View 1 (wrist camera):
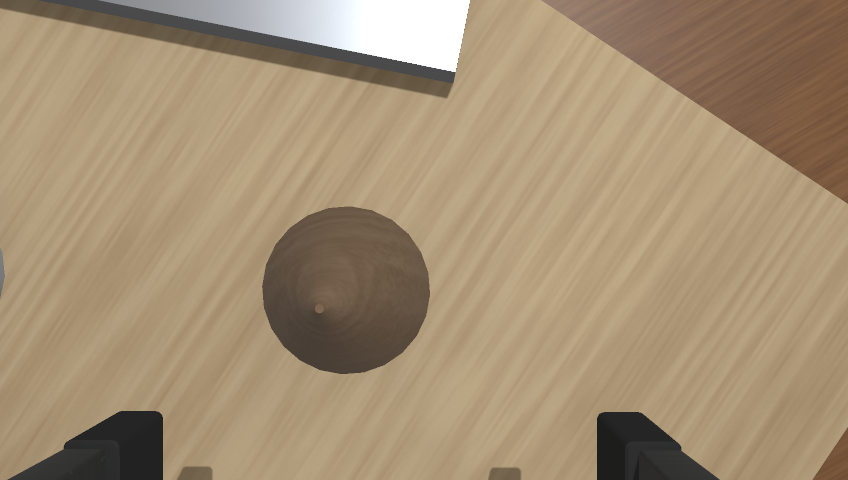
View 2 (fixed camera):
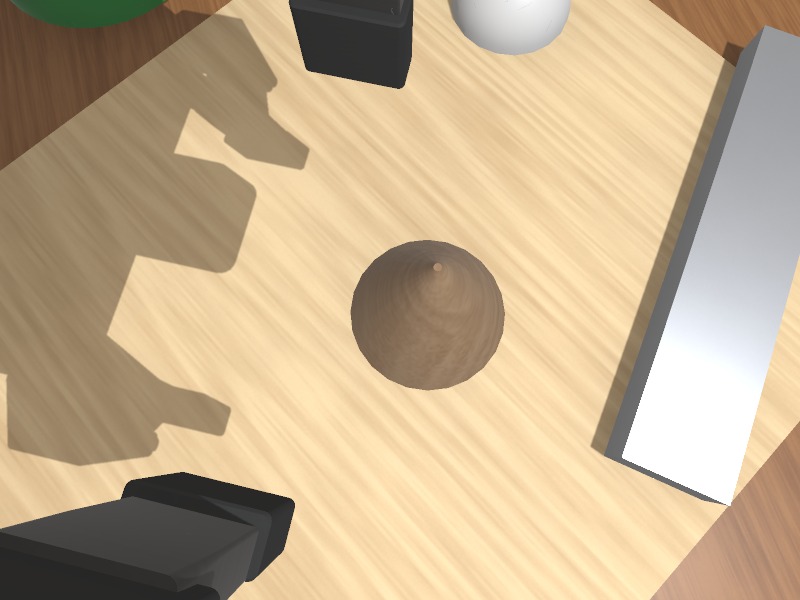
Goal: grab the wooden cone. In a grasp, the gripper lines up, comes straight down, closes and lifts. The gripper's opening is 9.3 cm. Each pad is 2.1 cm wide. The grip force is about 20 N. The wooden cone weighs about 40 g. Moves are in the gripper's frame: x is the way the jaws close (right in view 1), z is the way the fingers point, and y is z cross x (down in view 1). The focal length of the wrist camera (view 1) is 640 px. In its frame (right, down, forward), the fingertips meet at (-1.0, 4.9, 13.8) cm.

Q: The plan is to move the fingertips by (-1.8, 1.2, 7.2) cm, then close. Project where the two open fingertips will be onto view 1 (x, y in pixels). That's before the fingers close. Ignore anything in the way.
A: (198, 423) and (482, 424)

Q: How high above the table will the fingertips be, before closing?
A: 3.3 cm

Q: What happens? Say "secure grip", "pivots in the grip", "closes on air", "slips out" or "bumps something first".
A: closes on air
